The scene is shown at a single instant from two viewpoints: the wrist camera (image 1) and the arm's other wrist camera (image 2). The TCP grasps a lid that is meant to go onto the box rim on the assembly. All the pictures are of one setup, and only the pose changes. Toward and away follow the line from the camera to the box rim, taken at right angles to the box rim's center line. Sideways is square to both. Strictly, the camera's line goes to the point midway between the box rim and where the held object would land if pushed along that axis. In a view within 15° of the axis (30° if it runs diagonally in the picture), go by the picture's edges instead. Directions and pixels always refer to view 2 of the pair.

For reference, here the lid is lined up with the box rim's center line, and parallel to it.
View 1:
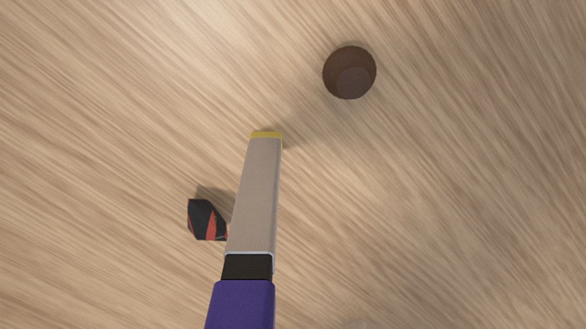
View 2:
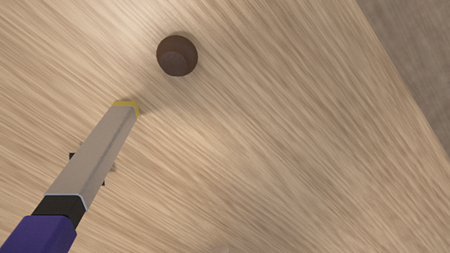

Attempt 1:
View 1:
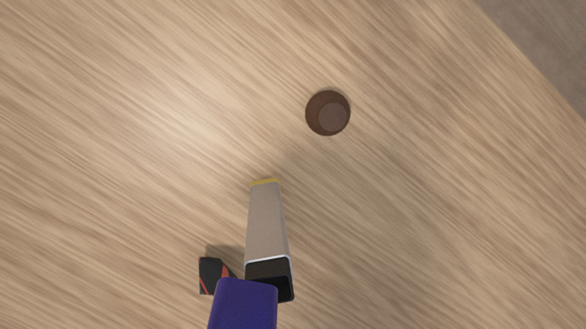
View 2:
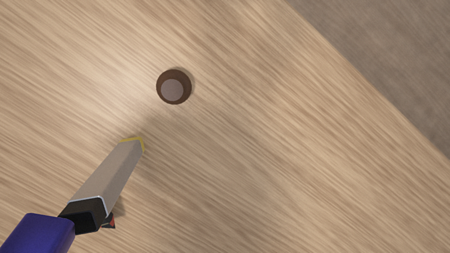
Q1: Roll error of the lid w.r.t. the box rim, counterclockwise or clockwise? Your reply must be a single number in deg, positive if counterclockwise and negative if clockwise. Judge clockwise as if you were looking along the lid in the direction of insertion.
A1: -23
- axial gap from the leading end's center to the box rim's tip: 0.65 cm
